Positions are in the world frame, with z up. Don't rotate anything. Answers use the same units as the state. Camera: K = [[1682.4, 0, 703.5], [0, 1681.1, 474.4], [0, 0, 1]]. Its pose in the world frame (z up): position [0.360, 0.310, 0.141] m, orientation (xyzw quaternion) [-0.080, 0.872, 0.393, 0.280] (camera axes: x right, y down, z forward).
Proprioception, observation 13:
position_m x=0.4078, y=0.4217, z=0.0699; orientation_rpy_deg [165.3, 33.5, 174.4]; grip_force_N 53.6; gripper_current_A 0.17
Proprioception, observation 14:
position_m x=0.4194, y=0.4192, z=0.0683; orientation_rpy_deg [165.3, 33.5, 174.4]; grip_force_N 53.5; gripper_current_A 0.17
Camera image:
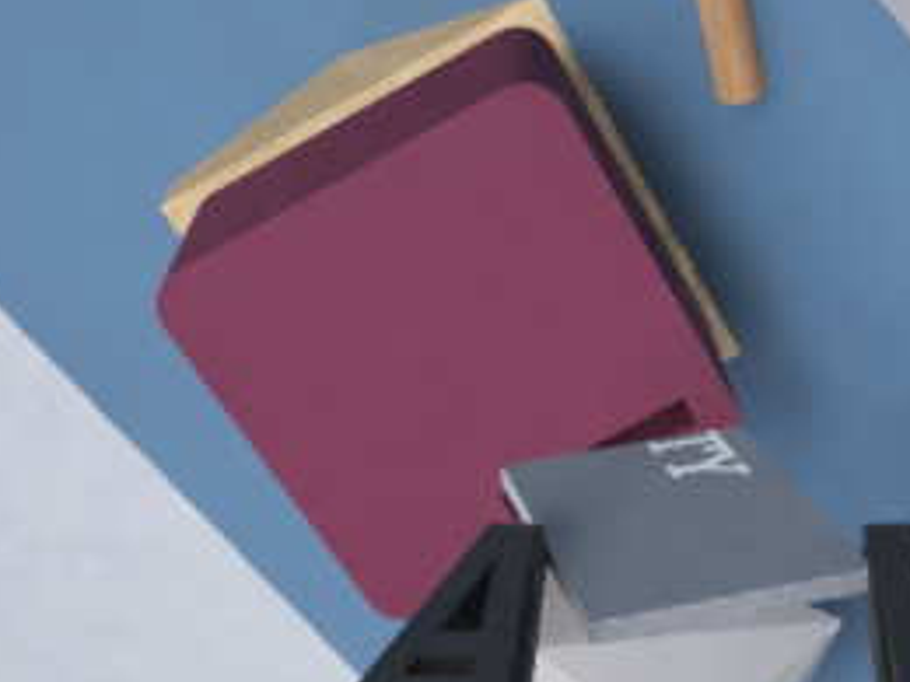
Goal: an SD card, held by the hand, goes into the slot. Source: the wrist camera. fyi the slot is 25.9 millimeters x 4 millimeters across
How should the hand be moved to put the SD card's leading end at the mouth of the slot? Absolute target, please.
x=0.4435, y=0.4529, z=0.0465
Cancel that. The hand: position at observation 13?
x=0.4078, y=0.4217, z=0.0699
